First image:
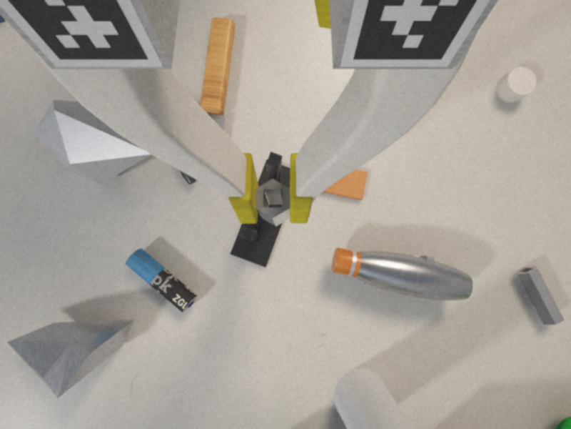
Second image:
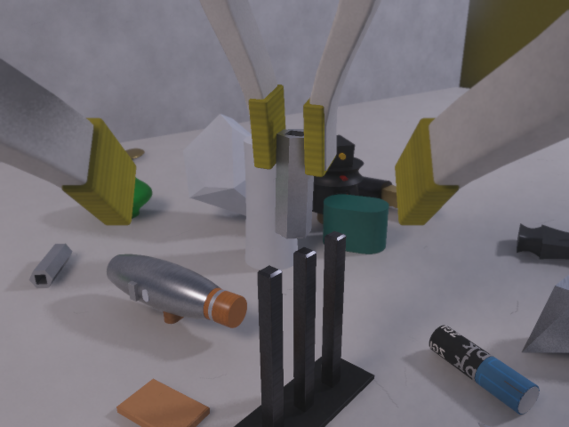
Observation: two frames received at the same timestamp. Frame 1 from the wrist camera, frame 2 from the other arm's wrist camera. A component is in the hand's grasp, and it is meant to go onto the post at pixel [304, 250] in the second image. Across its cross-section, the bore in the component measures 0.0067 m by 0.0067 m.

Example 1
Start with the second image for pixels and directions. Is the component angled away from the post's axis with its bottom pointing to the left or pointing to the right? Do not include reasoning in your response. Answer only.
left
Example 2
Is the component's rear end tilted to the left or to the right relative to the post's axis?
right
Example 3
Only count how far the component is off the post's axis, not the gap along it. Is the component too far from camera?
Yes
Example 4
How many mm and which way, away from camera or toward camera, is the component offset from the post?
10.2 mm away from the camera.
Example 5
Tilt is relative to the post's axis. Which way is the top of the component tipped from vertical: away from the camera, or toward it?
toward
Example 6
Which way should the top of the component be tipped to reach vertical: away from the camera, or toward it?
away
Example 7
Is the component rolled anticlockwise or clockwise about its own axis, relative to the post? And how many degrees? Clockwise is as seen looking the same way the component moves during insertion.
20 degrees anticlockwise
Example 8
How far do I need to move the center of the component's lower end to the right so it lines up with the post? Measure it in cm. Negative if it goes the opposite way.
0.44
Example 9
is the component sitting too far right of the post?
no
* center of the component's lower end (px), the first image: (276, 211)
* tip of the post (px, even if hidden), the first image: (260, 195)
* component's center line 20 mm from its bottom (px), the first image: (274, 205)
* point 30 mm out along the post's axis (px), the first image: (257, 183)
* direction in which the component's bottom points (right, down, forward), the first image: [0.00, 0.11, 0.99]
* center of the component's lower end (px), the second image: (293, 231)
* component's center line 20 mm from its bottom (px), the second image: (294, 182)
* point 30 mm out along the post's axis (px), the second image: (305, 172)
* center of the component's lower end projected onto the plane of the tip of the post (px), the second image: (293, 239)
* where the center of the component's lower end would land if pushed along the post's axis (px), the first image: (276, 212)
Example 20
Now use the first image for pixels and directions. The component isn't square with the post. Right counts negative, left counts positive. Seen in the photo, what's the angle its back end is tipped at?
2°
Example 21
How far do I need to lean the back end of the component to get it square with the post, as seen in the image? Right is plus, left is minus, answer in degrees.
2°
